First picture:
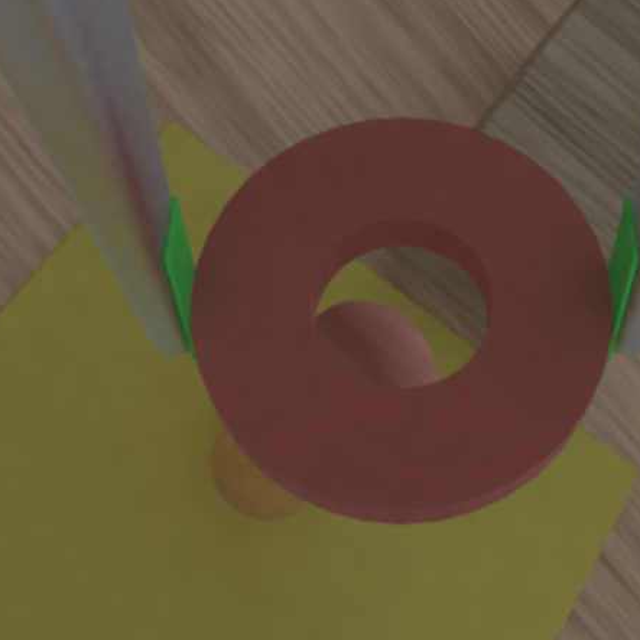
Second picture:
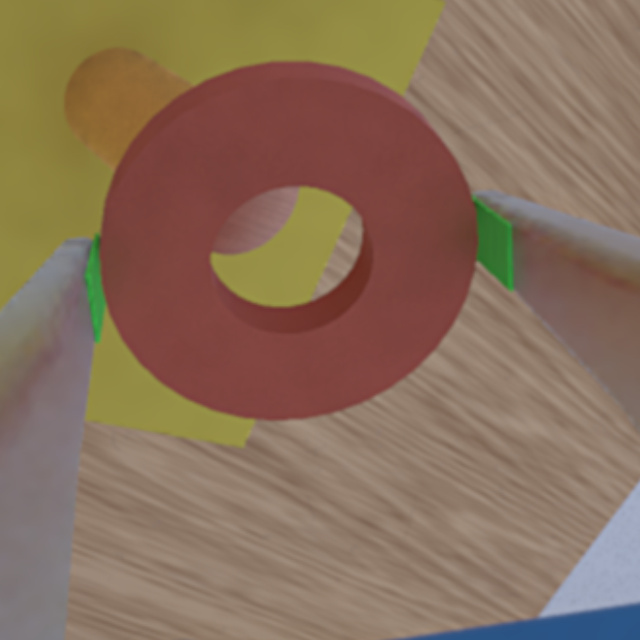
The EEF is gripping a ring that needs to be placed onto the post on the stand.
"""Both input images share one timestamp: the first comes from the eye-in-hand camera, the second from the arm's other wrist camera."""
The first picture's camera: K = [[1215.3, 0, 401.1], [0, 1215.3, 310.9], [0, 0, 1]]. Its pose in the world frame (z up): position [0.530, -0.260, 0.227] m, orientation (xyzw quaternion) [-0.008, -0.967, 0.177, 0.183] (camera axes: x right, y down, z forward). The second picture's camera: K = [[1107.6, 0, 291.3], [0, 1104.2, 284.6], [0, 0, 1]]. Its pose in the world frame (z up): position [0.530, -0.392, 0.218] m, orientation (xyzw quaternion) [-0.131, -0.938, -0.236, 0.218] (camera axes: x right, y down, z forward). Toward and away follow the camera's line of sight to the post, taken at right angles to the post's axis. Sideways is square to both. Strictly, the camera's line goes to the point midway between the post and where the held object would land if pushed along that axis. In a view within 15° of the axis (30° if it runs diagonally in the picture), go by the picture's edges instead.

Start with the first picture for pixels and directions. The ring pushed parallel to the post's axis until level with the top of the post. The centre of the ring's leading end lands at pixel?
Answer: (355, 369)
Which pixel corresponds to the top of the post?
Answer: (367, 369)
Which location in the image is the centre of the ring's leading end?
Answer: (401, 325)
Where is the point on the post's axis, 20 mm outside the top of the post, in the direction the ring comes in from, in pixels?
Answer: (415, 325)
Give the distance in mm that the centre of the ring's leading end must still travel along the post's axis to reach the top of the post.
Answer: 19.8 mm
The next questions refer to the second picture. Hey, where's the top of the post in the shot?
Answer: (240, 192)
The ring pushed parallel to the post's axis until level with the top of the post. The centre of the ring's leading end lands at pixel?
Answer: (229, 195)
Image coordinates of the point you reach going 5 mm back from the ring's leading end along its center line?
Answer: (289, 251)
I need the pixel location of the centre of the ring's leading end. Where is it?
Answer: (285, 237)
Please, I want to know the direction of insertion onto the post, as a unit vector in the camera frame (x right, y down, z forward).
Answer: [-0.47, -0.39, 0.79]
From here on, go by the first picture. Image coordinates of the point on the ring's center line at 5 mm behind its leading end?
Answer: (401, 311)
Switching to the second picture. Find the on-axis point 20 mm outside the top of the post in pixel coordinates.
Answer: (297, 234)
